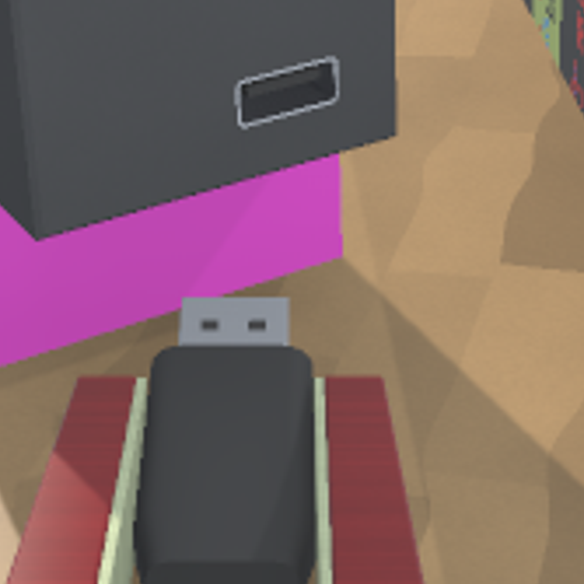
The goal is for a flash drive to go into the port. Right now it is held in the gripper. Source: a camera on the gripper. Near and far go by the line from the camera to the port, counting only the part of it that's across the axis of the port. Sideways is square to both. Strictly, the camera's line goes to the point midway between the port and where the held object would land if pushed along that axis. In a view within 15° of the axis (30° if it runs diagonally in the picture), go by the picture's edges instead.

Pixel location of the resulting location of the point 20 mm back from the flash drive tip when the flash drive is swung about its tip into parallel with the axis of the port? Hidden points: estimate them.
(327, 394)
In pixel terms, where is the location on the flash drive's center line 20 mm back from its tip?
(230, 426)
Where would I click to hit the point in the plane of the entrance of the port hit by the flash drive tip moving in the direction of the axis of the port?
(209, 288)
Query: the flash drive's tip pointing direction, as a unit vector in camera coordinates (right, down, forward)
[0.00, -0.50, 0.87]
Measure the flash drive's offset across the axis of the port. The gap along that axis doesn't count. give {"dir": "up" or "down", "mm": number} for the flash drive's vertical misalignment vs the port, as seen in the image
{"dir": "down", "mm": 23.4}
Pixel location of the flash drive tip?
(235, 311)
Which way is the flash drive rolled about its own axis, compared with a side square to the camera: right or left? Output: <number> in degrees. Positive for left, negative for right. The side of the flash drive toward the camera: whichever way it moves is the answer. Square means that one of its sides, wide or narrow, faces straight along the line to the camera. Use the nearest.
+3
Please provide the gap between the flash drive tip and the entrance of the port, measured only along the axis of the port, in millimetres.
6.2
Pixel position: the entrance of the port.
(288, 91)
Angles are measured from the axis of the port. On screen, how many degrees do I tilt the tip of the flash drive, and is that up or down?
26°, down
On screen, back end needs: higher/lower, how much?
Higher, 26°
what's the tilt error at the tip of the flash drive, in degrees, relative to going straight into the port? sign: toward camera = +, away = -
-18°
